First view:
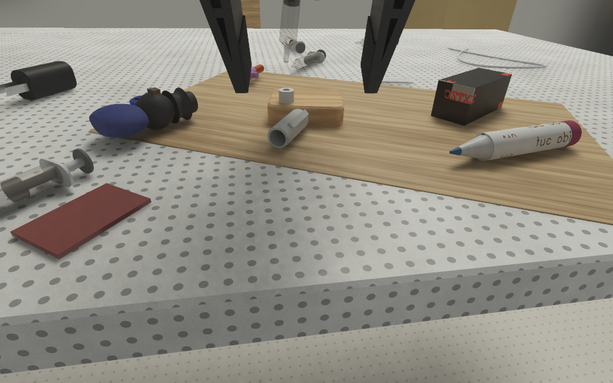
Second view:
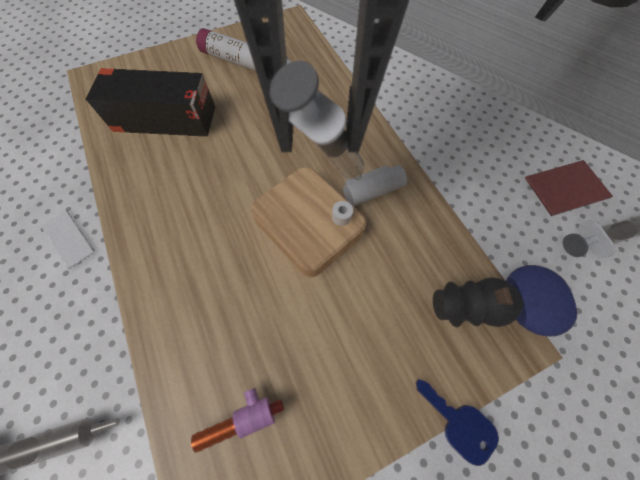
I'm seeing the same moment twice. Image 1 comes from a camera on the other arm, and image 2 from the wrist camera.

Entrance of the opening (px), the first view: (286, 89)
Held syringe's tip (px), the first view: (286, 62)
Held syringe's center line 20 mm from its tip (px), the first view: (288, 32)
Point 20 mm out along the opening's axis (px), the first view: (286, 62)
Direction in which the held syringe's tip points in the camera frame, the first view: [-0.10, 0.99, 0.12]
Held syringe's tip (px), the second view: (358, 177)
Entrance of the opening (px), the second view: (342, 209)
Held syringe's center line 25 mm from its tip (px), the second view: (345, 157)
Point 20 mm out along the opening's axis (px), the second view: (345, 190)
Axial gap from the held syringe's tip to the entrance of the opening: 22.0 mm
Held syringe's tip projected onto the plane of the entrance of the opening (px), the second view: (354, 199)
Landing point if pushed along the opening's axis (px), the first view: (286, 93)

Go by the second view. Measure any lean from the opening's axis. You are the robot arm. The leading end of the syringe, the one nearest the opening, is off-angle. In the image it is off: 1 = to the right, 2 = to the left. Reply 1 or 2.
1

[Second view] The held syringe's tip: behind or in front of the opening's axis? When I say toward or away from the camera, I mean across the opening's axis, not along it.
Behind

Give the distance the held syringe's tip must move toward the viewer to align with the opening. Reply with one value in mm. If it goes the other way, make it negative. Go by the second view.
8.1

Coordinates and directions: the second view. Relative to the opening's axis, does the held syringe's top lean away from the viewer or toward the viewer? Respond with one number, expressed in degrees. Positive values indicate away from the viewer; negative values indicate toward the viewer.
-18.7

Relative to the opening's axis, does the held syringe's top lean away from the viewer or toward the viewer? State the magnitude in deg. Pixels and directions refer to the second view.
18.7° toward

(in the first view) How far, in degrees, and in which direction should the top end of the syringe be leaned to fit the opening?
6.0° to the left
